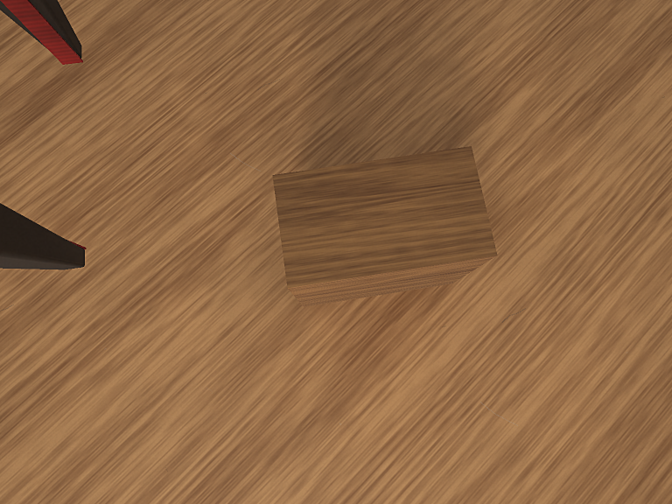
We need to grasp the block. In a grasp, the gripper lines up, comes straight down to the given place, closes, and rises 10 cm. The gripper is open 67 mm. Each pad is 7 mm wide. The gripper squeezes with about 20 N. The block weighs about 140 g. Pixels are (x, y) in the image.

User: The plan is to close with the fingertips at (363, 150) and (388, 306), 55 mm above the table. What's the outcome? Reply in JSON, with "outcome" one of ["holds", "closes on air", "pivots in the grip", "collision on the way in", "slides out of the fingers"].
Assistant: {"outcome": "holds"}
